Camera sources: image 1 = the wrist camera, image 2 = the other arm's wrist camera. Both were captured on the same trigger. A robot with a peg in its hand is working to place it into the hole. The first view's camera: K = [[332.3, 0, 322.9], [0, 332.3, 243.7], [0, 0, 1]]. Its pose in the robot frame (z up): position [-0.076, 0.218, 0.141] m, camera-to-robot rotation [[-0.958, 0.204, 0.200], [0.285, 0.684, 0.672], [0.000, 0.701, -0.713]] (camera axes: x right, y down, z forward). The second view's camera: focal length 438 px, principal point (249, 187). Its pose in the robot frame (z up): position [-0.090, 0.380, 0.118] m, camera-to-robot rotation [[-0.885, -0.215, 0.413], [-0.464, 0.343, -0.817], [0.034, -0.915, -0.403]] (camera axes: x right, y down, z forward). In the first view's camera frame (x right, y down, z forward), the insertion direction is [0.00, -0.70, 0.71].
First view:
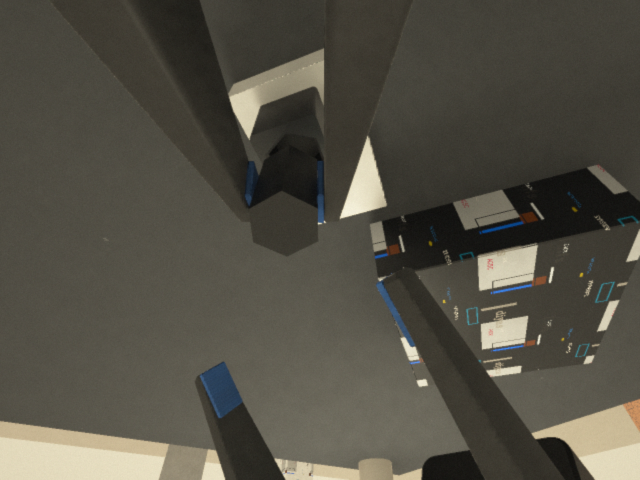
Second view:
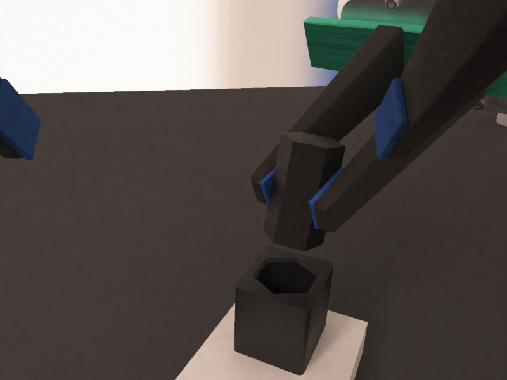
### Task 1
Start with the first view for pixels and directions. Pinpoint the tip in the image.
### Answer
(291, 173)
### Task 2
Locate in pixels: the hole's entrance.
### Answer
(296, 160)
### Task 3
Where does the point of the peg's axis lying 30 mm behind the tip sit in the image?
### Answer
(284, 224)
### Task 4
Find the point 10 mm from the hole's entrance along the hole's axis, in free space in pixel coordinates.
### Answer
(294, 176)
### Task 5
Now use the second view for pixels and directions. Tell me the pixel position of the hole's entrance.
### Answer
(286, 274)
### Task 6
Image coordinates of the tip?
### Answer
(292, 236)
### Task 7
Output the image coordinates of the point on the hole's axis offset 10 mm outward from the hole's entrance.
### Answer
(288, 247)
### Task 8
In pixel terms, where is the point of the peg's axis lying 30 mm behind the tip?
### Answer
(312, 141)
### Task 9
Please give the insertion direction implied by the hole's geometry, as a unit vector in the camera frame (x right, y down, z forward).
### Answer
[-0.03, 0.91, 0.40]
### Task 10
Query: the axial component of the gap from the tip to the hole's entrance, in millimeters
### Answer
12 mm
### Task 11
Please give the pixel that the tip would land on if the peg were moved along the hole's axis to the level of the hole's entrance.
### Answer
(289, 270)
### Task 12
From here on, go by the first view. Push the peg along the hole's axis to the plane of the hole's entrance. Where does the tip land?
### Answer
(293, 153)
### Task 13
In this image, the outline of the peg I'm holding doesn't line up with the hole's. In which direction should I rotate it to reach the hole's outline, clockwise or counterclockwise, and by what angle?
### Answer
Counterclockwise, 19°.
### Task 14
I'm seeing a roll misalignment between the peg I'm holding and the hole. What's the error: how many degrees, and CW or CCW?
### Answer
19° CW
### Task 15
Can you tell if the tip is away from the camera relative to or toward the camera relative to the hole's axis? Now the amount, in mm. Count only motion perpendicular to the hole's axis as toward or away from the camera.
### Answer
Toward, 2 mm
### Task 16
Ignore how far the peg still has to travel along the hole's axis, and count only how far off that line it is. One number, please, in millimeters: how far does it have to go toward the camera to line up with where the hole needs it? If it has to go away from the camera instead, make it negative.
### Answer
-2 mm
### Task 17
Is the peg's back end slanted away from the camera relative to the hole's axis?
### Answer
No
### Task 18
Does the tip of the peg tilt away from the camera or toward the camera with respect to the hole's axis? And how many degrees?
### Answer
Away, 9°
